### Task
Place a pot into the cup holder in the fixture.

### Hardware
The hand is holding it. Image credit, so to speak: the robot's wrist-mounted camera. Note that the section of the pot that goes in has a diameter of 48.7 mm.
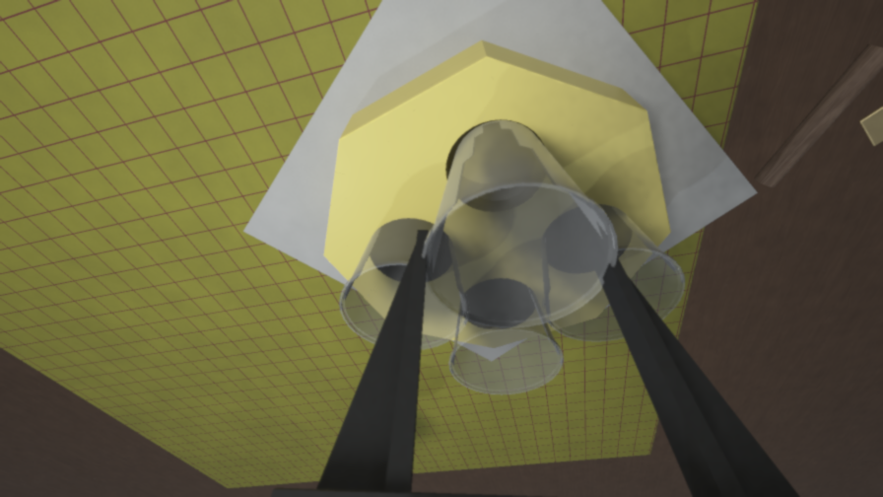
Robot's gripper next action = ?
Shift the pot 3.5 mm further from the camera. Then push it straight in.
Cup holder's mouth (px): (496, 169)
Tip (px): (498, 163)
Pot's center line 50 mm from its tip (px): (507, 215)
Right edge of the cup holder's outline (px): (547, 157)
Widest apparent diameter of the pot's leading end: 90 px
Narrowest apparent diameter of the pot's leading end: 79 px
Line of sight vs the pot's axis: 28°
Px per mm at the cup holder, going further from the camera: 1.6
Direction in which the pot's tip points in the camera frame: [0.03, -0.64, 0.77]
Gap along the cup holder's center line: 0.5 mm
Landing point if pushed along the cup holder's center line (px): (498, 163)
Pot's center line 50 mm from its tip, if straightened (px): (509, 215)
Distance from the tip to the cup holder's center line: 3.9 mm
